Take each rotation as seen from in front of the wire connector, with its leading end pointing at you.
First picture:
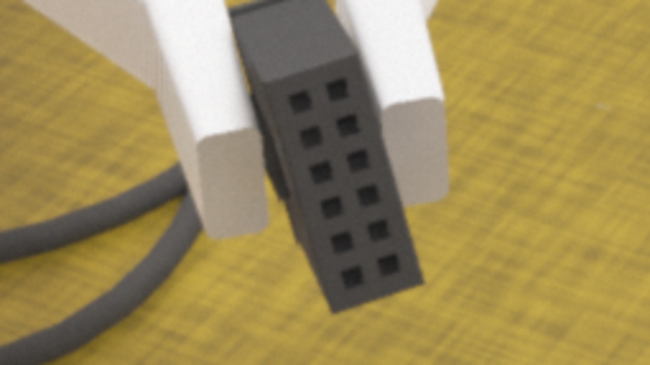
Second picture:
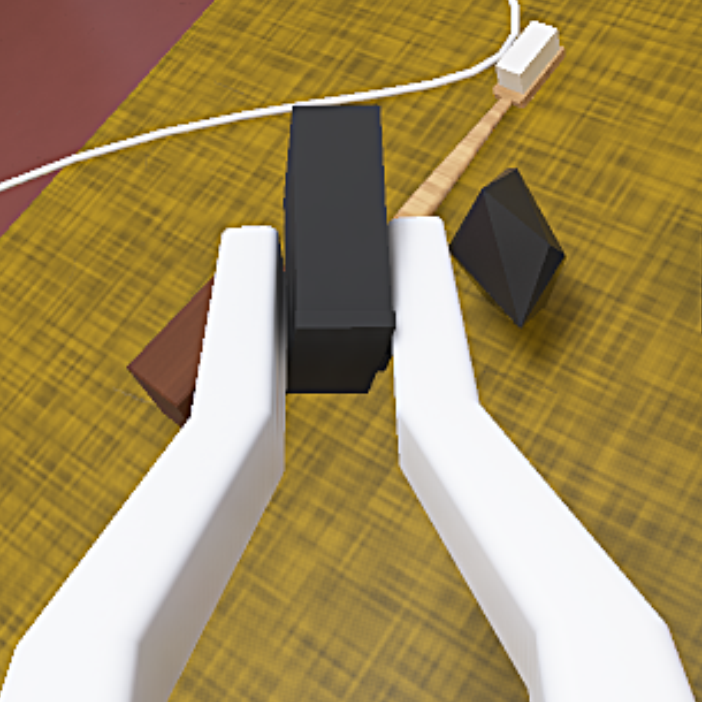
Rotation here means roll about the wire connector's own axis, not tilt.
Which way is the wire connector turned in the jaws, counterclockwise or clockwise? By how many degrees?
8° counterclockwise
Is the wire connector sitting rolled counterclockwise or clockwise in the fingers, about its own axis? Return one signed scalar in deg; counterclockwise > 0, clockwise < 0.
8
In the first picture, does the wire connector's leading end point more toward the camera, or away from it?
toward
